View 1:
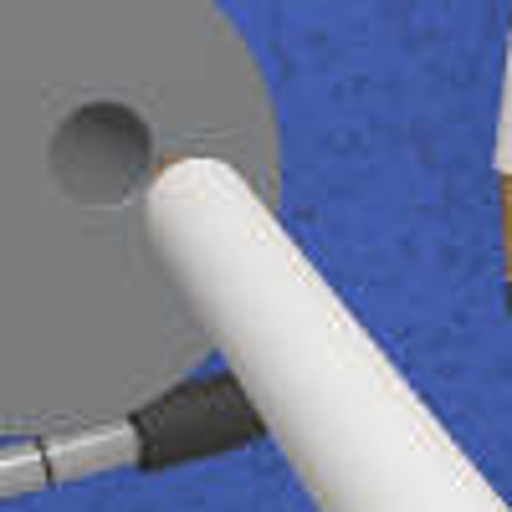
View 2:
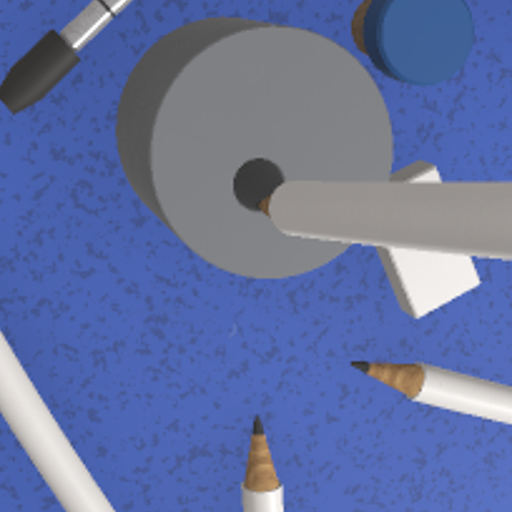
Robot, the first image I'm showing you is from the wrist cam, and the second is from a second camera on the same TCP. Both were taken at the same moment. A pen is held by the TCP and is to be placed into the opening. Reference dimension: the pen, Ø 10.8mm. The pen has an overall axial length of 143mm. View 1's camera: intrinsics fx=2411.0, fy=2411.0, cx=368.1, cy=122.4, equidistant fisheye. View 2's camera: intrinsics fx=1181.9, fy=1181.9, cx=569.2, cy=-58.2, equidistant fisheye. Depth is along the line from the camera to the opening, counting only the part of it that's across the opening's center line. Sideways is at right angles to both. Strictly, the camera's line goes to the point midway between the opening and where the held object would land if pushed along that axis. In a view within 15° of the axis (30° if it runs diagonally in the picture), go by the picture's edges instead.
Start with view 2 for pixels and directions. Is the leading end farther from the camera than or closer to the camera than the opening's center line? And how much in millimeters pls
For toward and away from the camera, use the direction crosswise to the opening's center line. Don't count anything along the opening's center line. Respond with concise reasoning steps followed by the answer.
View 2: leading end at (258,205), opening at (258,184)
View 1: leading end at (162,159), opening at (103,156)
Let g be the gap along the axis, d the offset away from view 2's camera, and s the offset downward in view 2
s ≈ 3.8 mm
In view 2 it looks 2.2 mm out along the axis: 0.33 g + 0.94 d - 0.02 s = 2.2
In view 1 it looks 5.8 mm out along the axis: 0.34 g - 0.75 d + 0.57 s = 5.8
Solving: g = 9.0 mm, d = -0.8 mm
Answer: Closer, 0.8 mm

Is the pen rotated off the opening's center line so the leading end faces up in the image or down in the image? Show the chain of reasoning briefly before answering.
Leading end at (258,205)
50 mm back along its center line: (359,212)
If it were straight, that would be at (342,259)
The difference has a component of 48.8 px up in the image
At about 5.7 px/mm, that's 48.8 / 5.7 = 8.6 mm
Its rear end leans asin(8.6 / 50) = 10° that way, so its leading end points down in the image
Answer: Down

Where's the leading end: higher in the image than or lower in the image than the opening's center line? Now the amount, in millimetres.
Lower, 3.8 mm
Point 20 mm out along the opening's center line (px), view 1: (161,186)
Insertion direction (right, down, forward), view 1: [-0.40, -0.14, 0.91]
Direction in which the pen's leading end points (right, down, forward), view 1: [-0.26, -0.24, 0.94]
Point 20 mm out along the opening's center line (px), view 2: (287,201)
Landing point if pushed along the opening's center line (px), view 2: (247,197)
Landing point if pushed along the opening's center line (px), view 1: (136,146)
